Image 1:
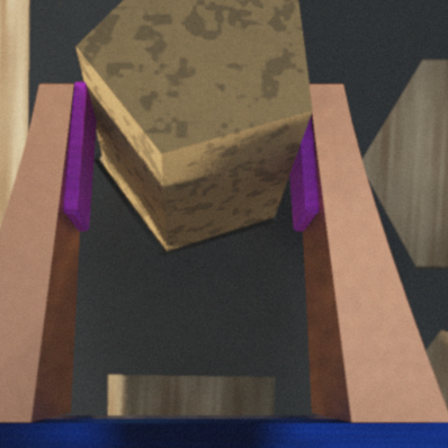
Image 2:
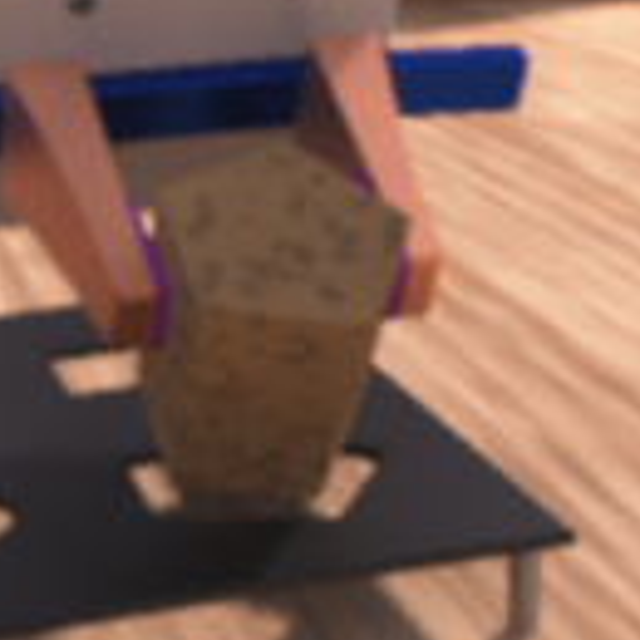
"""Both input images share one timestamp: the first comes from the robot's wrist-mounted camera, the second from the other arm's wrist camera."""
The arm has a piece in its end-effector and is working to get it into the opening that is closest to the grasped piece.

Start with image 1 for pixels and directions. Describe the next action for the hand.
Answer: Tilt the piece's rear end 33° toward the bottom of the picture, pivoting on its leading end. Then guide it straight in.
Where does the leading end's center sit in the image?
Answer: (196, 166)
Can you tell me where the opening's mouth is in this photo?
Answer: (194, 161)
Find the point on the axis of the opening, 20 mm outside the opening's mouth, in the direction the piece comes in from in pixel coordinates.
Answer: (196, 173)
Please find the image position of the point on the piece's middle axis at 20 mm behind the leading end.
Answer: (199, 115)
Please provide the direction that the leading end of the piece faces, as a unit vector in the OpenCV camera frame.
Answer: [-0.01, 0.52, 0.85]
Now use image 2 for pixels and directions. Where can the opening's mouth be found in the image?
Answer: (252, 471)
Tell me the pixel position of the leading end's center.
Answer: (248, 413)
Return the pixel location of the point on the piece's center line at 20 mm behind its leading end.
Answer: (265, 328)
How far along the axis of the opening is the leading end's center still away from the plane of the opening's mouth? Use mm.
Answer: 9.7 mm
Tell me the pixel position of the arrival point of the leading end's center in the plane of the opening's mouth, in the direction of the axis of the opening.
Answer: (251, 471)
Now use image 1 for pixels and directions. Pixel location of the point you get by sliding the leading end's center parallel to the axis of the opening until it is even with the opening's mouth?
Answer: (195, 160)
